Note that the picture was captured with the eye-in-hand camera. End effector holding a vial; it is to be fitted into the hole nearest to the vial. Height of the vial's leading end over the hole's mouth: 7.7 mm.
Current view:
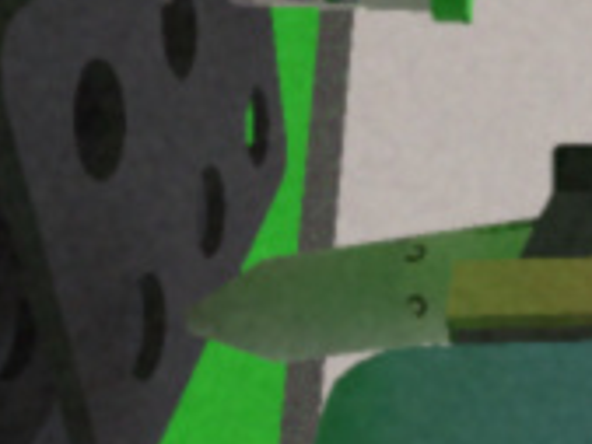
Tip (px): (193,320)
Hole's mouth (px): (146,327)
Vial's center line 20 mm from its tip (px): (307,305)
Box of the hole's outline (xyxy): [124, 271, 166, 382]
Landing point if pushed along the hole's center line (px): (142,320)
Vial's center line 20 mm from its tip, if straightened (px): (325,322)
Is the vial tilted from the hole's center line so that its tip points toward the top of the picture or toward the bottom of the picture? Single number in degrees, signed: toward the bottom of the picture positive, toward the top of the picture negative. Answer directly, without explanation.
7.3
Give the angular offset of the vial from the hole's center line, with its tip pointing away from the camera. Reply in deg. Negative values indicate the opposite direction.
20.0
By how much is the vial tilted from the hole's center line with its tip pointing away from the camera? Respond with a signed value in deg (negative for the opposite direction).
20.0
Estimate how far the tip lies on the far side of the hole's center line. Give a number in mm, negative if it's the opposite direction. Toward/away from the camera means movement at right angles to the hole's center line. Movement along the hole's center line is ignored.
-2
